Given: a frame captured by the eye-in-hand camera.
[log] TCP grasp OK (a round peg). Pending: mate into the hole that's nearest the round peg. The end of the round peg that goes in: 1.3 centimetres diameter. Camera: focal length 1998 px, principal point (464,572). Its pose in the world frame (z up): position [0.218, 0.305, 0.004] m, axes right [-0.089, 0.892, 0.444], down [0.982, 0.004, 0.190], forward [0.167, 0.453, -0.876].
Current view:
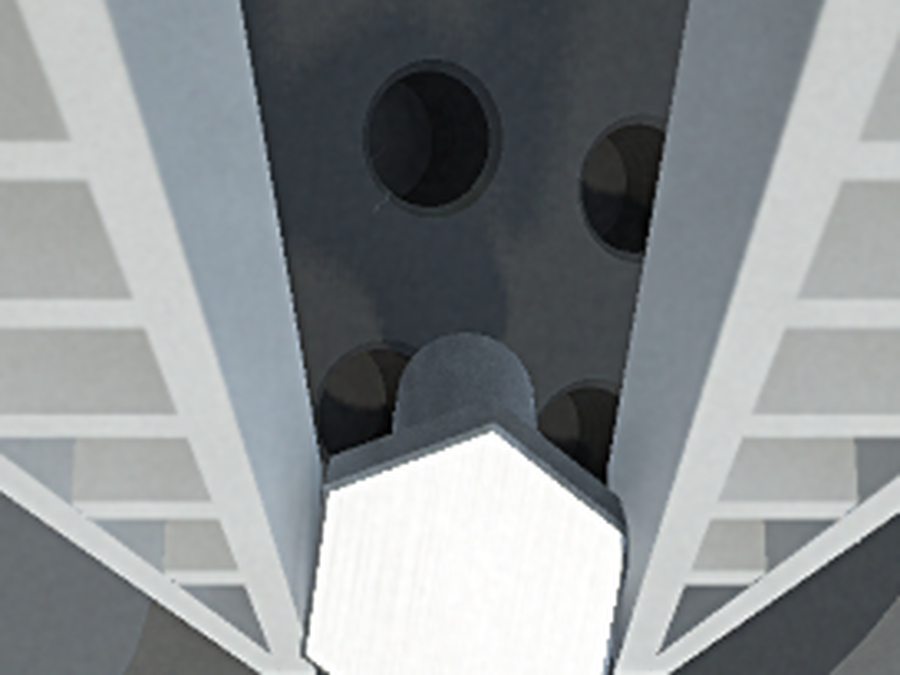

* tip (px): (465,399)
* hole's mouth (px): (383,416)
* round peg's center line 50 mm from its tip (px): (465,549)
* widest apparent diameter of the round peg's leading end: 135 px
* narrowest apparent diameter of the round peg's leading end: 131 px
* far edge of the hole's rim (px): (440,431)
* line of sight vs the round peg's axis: 13 degrees
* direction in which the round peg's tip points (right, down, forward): [0.00, -0.30, 0.95]
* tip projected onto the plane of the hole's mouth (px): (406,384)
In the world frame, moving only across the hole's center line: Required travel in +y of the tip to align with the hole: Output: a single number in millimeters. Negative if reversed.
-2.3
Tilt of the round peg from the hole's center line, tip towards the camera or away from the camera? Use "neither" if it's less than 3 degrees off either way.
away
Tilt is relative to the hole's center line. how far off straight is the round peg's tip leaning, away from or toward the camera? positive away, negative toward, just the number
+24°
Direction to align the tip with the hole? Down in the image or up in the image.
down
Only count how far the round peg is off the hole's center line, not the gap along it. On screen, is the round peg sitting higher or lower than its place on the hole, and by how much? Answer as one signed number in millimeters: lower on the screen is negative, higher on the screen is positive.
+3.8 mm
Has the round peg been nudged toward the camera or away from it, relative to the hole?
Away from it
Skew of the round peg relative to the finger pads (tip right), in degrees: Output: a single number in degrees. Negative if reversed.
0
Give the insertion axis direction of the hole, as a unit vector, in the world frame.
[0.00, 0.00, -1.00]
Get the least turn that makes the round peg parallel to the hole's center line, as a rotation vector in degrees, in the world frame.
[-26, -8, 0]
